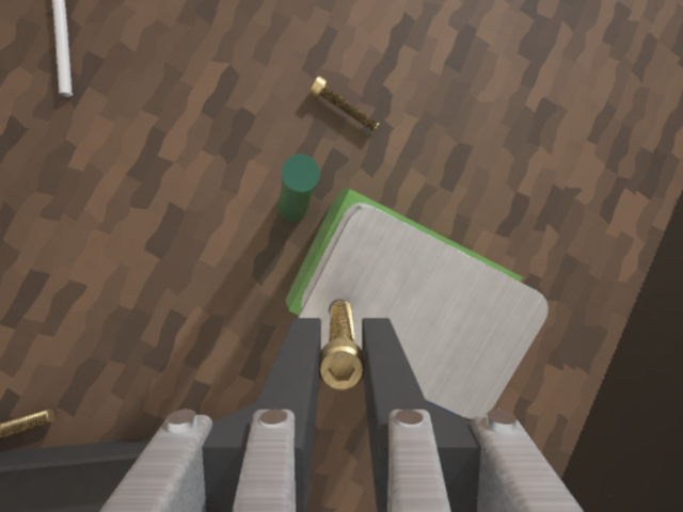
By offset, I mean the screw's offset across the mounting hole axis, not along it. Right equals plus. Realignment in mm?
-1 mm
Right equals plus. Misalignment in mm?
1 mm
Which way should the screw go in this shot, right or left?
It should go left.
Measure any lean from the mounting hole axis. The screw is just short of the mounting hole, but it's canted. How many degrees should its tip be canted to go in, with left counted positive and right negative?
+2°
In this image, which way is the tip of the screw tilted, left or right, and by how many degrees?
Right, 2 degrees
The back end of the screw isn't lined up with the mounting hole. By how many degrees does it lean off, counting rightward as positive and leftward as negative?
-2°
